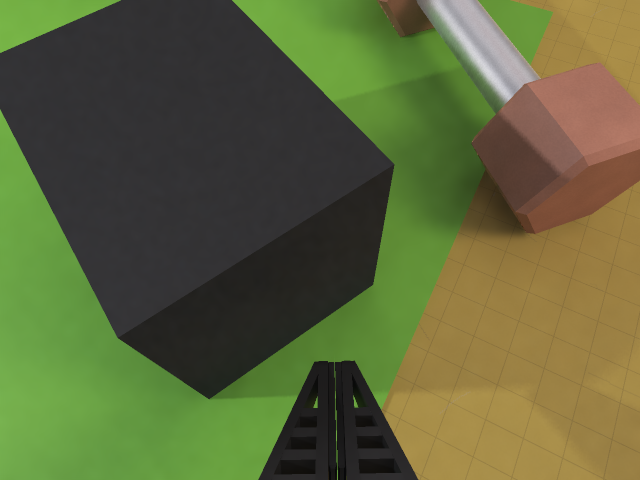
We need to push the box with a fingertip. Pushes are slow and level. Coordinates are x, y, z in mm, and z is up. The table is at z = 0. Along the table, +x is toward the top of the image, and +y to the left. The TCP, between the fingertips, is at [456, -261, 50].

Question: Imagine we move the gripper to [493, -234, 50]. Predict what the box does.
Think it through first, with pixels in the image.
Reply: The push goes from [334, 368] to [255, 258].
In the image, it goes mostly up.
The center of mass is at [204, 190]. Projected to the push's height, it's at [200, 181].
The push's line passes through the center of mass.
Pushing up, through the center of mass, slides it with almost no turn.
Answer: It slides along with almost no turn.

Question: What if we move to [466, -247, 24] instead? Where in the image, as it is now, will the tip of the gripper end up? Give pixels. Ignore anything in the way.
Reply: [297, 355]

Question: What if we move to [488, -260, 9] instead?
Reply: [332, 312]
